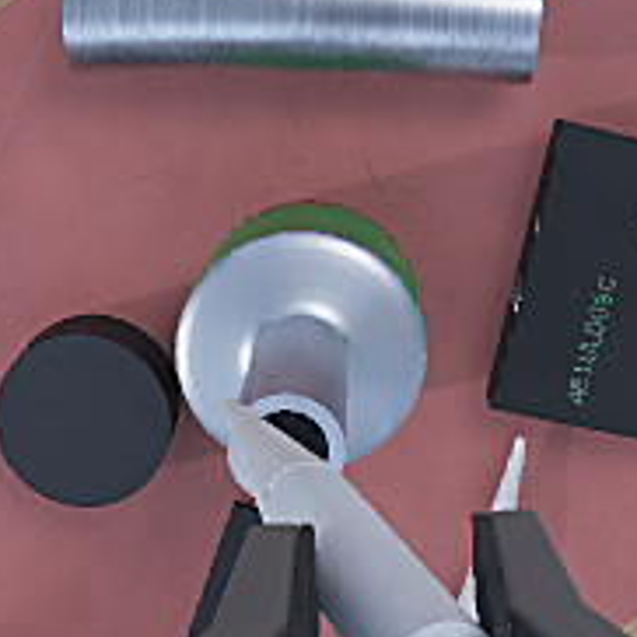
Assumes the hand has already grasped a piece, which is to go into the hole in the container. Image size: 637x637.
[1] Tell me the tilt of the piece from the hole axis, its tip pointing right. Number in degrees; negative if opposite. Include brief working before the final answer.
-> Tip at (227, 402)
50 mm back along its center line: (306, 505)
If it were straight, that would be at (189, 530)
The difference has a component of 109.1 px right
At about 8.15 px/mm, that's 109.1 / 8.15 = 13.4 mm
Its rear end leans asin(13.4 / 50) = 16° that way, so its tip points left
Answer: -16
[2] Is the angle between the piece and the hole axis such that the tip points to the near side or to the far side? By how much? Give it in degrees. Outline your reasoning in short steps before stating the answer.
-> Tip at (227, 402)
50 mm back along its center line: (306, 505)
If it were straight, that would be at (189, 530)
The difference has a component of 42.2 px to the near side
At about 7.51 px/mm, that's 42.2 / 7.51 = 5.6 mm
Its rear end leans asin(5.6 / 50) = 6° that way, so its tip points to the far side
Answer: Far side, 6°
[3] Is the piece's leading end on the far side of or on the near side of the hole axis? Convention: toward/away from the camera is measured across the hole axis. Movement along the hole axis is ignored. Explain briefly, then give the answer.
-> Tip at (227, 402), hole at (286, 450)
Gap along the axis ≈ 7.8 mm
Pushed straight in, it lands at (231, 387)
Its miss has a component of 50.7 px to the near side
Scale that way ≈ 5.79 px/mm
Offset = 50.7 / 5.79 = 8.8 mm
Answer: Near side
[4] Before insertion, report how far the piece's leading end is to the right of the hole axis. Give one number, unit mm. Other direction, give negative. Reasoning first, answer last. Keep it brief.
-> Tip at (227, 402), hole at (286, 450)
Gap along the axis ≈ 7.8 mm
Pushed straight in, it lands at (231, 387)
Its miss has a component of 66.9 px left
Scale that way ≈ 6.11 px/mm
Offset = 66.9 / 6.11 = 10.9 mm
Answer: -10.9
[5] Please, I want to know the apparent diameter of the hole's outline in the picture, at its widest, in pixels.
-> 86 px
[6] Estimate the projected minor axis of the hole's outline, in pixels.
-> 80 px
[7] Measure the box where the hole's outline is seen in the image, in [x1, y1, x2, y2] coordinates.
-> [243, 410, 329, 490]
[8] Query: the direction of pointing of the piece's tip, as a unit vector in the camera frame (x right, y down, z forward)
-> [-0.37, -0.37, 0.85]
